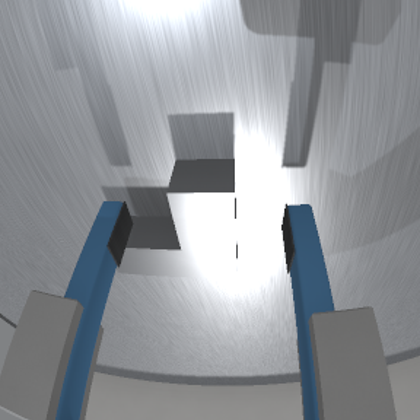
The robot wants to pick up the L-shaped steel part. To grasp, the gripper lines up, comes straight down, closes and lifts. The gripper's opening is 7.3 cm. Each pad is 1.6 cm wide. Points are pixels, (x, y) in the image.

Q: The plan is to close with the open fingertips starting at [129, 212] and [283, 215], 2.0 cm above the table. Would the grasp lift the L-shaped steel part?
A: Yes.
